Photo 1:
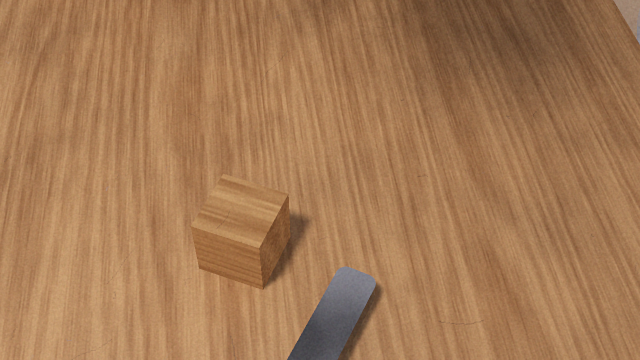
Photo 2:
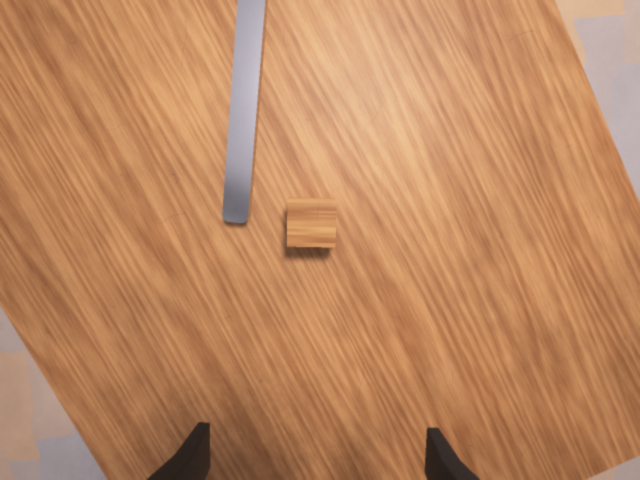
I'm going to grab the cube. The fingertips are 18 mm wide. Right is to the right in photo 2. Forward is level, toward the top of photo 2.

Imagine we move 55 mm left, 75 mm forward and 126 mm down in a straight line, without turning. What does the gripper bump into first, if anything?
The cube
